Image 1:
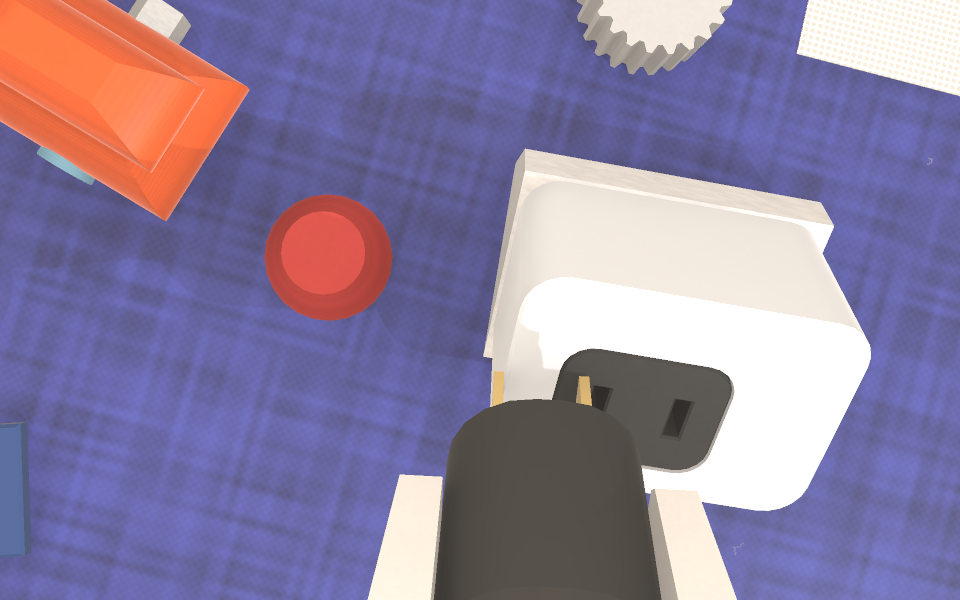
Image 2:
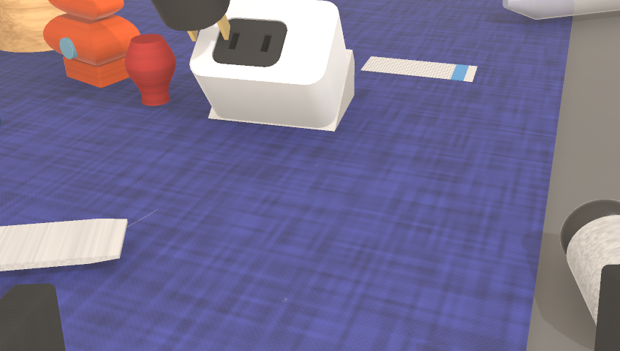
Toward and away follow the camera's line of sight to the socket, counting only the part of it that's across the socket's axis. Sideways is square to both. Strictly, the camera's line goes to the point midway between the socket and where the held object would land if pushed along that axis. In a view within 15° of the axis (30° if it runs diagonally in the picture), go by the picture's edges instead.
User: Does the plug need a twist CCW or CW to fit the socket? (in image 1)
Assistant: It needs a 7.6° twist CW.
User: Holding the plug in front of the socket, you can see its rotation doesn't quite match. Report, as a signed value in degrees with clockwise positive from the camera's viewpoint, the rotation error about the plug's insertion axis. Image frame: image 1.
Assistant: -7.6 degrees
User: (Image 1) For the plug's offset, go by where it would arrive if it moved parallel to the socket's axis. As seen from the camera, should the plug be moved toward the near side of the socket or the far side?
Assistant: far
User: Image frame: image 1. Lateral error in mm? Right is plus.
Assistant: -14.3 mm
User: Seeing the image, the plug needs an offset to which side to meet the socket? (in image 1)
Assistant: The right
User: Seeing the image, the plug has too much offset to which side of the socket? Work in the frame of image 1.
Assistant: The left
